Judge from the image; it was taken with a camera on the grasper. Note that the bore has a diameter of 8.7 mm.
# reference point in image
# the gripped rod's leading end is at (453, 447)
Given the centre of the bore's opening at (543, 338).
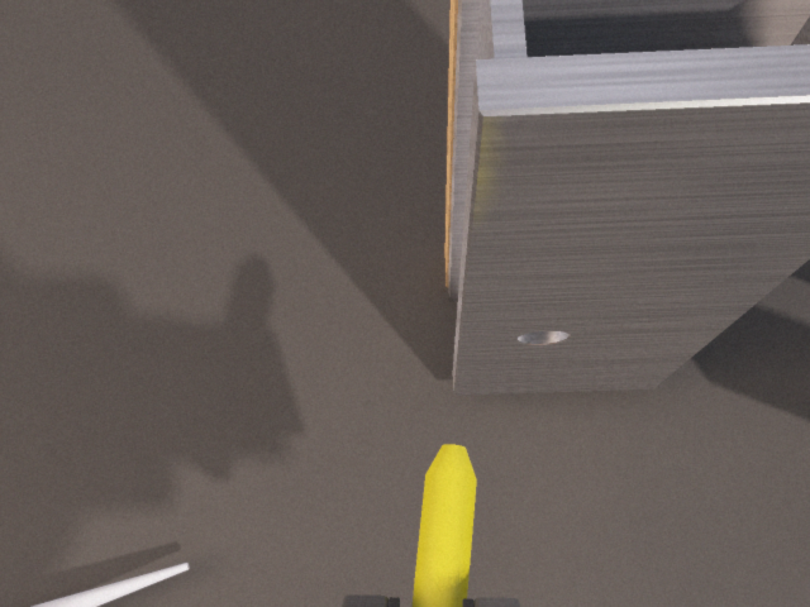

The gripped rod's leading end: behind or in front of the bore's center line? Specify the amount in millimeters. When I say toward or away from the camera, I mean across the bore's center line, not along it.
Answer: 11.4 mm in front
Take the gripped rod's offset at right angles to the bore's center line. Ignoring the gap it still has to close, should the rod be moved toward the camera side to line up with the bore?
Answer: No
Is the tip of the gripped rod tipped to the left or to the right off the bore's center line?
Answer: right
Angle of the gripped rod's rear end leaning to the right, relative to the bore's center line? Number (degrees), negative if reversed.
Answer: -7
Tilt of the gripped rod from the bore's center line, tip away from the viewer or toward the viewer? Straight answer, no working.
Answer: away
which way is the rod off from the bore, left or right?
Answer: left
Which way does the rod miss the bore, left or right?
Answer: left
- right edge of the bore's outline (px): (569, 336)
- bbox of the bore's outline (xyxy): [517, 331, 569, 345]
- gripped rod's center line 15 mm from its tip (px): (444, 549)
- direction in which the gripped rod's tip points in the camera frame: [0.11, -0.92, 0.37]
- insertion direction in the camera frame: [-0.03, -0.95, 0.31]
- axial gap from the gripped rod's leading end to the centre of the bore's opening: 19.4 mm
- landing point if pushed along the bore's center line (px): (448, 325)
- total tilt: 9 degrees
